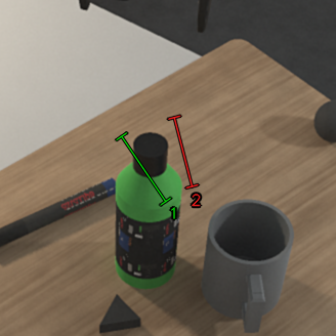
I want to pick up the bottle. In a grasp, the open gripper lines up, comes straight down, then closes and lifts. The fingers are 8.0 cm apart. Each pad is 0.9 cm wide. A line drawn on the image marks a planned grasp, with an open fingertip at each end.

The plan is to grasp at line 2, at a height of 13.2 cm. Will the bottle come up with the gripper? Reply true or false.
false
